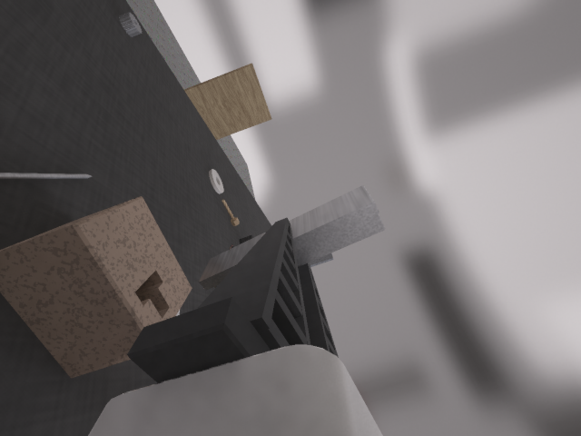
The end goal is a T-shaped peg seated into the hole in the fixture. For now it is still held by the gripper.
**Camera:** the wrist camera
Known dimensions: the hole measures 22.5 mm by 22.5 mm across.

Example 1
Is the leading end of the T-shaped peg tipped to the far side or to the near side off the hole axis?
far side
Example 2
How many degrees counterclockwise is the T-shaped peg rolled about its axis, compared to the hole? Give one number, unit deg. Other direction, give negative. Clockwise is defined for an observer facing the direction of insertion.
8
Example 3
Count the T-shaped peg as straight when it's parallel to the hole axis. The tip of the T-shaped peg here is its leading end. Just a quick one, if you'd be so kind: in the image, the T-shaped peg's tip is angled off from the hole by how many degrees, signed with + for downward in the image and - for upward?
+5°
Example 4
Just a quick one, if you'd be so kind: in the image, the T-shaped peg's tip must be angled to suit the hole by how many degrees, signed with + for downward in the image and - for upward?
-5°
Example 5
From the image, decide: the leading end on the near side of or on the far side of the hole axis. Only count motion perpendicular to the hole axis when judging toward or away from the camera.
far side
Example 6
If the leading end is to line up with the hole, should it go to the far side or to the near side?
near side
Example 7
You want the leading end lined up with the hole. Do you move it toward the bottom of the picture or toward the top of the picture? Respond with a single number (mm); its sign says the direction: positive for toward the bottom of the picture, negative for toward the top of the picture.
-2.7
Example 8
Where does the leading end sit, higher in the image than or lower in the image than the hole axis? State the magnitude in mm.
2.7 mm lower
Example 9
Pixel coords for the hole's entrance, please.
[156, 296]
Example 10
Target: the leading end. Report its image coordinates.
[215, 282]
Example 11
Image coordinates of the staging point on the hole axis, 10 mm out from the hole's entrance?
[172, 291]
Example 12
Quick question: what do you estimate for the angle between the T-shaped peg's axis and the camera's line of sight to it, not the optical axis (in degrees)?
56
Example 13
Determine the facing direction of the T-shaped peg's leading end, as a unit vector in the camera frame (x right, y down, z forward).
[-0.87, 0.42, 0.24]
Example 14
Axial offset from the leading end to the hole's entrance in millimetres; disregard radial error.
31.8 mm
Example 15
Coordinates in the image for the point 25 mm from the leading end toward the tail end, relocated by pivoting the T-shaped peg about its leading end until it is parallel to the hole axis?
[256, 268]
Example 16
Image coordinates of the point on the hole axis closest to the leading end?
[209, 279]
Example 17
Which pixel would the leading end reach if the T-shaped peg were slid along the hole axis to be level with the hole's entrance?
[164, 299]
